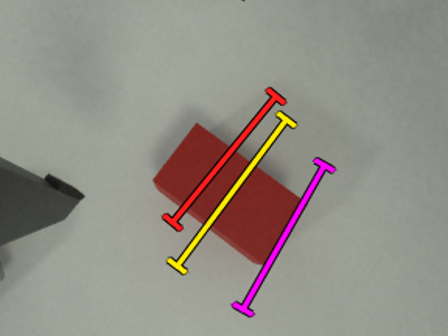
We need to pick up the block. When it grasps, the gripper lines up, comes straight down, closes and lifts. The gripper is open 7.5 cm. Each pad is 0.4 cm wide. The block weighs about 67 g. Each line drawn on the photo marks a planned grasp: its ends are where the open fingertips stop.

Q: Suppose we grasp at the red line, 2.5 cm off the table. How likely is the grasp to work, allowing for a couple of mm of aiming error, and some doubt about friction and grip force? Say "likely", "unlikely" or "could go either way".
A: likely
